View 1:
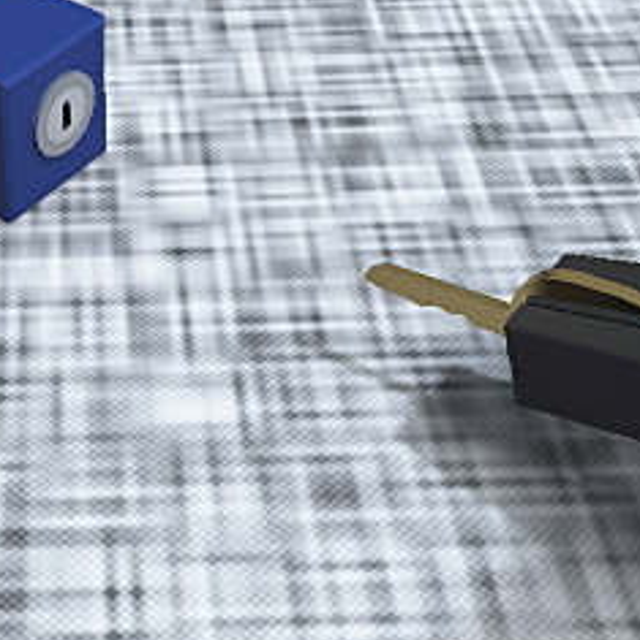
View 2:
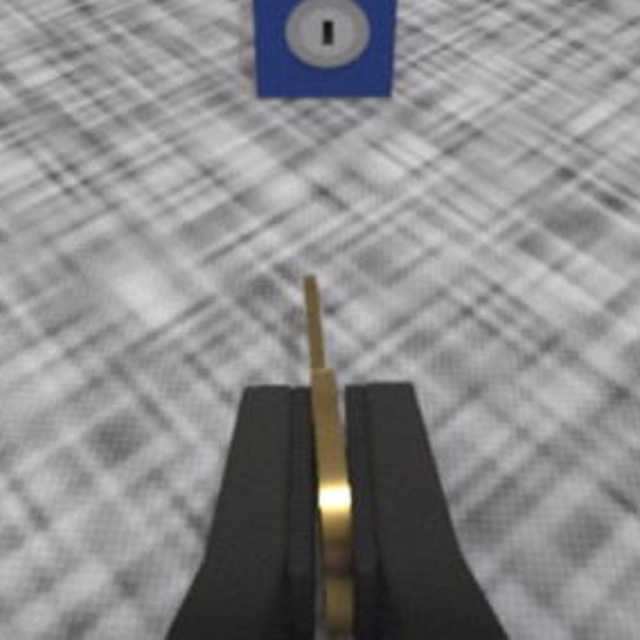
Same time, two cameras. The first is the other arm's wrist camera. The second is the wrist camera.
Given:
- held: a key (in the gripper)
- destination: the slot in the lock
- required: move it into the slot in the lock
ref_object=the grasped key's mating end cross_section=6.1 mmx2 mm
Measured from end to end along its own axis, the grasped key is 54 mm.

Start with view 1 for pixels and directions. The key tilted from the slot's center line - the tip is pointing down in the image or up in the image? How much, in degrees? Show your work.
Tip at (368, 273)
20 mm back along its center line: (474, 309)
If it were straight, that would be at (470, 321)
The difference has a component of 13.0 px up in the image
At about 5.89 px/mm, that's 13.0 / 5.89 = 2.2 mm
Its rear end leans asin(2.2 / 20) = 6° that way, so its tip points down in the image
Answer: Down, 6 degrees
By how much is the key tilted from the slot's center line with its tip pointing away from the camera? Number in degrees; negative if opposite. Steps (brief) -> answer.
If it were straight, the key would be seen about 71° from end-on
It's seen about 69° from end-on
Its rear end leans 71 - 69 = 2° toward the camera, so its tip points away from the camera
Answer: 2
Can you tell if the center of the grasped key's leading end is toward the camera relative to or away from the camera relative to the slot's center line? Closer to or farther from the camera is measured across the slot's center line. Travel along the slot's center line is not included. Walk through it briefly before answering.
View 1: tip at (368, 273), slot at (66, 115)
View 2: tip at (309, 278), slot at (327, 32)
Let g be the gap along the axis, d the offset away from view 1's camera, and s the offset downward in view 1
s ≈ 2.8 mm
In view 1 it looks 60.2 mm out along the axis: 0.85 g + 0.53 d = 60.2
In view 2 it looks -4.3 mm across the axis (right is positive): 0.69 d - 0.72 s = -4.3
Solving: g = 72.9 mm, d = -3.3 mm
Answer: Toward
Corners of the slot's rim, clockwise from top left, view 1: (61, 104), (69, 99), (70, 125), (62, 130)
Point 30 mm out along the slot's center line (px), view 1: (185, 170)
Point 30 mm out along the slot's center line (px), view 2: (330, 114)
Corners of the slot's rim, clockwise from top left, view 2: (322, 19), (333, 19), (332, 45), (321, 45)
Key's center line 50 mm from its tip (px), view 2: (337, 572)
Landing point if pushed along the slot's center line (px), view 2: (308, 31)
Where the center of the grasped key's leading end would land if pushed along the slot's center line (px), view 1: (52, 123)
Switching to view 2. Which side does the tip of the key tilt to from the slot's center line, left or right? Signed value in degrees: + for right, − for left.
-4
